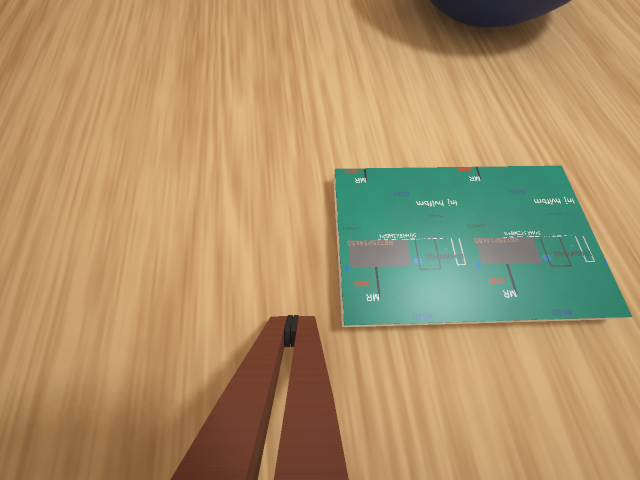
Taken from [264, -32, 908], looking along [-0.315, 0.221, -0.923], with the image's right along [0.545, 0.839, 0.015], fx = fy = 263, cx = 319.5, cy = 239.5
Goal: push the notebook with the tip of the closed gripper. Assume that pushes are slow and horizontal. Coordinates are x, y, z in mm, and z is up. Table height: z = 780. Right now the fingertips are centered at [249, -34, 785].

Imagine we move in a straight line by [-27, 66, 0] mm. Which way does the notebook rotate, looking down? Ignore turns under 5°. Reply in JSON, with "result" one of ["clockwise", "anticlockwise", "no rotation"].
{"result": "clockwise"}

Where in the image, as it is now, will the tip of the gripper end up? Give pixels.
[373, 207]

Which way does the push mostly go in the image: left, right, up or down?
up

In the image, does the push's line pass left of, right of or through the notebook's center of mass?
Left of it
